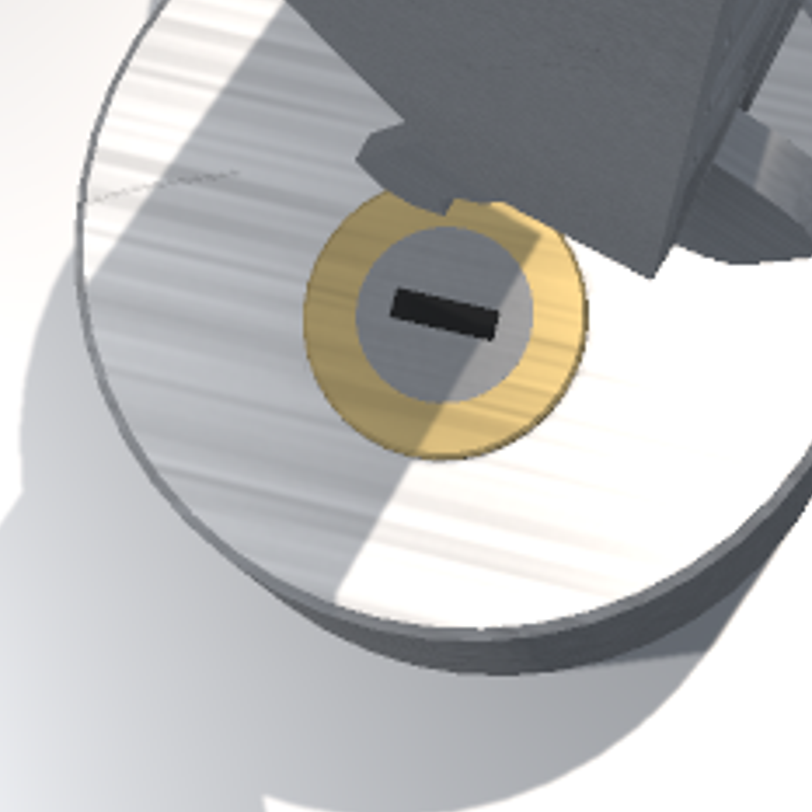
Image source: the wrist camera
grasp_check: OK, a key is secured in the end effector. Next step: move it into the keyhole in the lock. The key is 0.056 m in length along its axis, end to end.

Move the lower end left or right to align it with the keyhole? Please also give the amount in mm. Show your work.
Lower end at [403, 182], keyhole at [444, 314]
Gap along the axis ≈ 44.1 mm
Pushed straight in, it lands at [454, 309]
Its miss has a component of 9.5 px right
Scale that way ≈ 12.72 px/mm
Offset = 9.5 / 12.72 = 0.7 mm
Final answer: left, 0.7 mm
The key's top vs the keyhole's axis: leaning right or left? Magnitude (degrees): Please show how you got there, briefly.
Lower end at [403, 182]
10 mm back along its center line: [442, 172]
If it were straight, that would be at [388, 145]
The difference has a component of 53.9 px right
At about 16.07 px/mm, that's 53.9 / 16.07 = 3.4 mm
Its top leans asin(3.4 / 10) = 20° that way, so its lower end points left
Final answer: right, 20°
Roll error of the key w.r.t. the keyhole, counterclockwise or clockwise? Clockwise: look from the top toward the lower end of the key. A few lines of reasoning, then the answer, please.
Across its lower end, its midline runs from [395, 195] to [410, 168]
Matched to the keyhole, that would run from [399, 197] to [407, 167]
So it's rolled about 15° clockwise
Final answer: clockwise
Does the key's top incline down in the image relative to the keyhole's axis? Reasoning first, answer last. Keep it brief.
Lower end at [403, 182]
10 mm back along its center line: [442, 172]
If it were straight, that would be at [388, 145]
The difference has a component of 24.0 px down in the image
At about 15.72 px/mm, that's 24.0 / 15.72 = 1.5 mm
Its top leans asin(1.5 / 10) = 9° that way, so its lower end points up in the image
Final answer: yes
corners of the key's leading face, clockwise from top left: [395, 159], [426, 178], [410, 204], [379, 185]
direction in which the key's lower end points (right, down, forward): [-0.31, 0.15, 0.94]
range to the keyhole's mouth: 24.8 cm
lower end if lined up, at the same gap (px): [391, 188]
